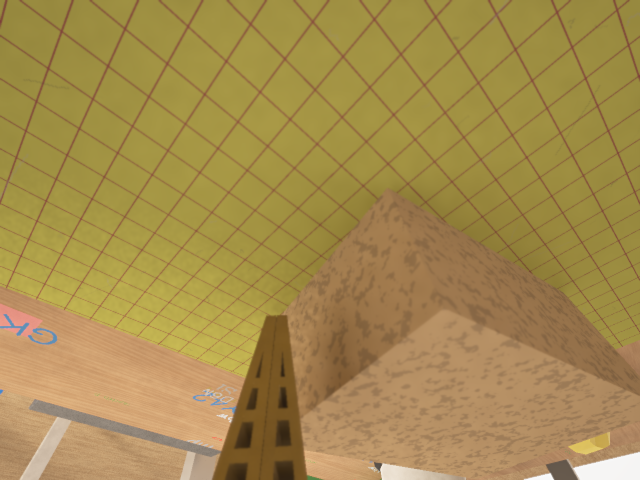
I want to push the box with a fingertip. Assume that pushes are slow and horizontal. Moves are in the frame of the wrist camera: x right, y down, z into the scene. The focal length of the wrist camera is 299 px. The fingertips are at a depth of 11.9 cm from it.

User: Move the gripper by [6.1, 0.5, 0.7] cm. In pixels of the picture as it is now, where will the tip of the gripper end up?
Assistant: [423, 333]

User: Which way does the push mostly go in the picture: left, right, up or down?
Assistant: right

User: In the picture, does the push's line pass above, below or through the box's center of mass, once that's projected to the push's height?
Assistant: Above it

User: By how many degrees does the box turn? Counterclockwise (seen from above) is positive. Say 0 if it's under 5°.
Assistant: -13
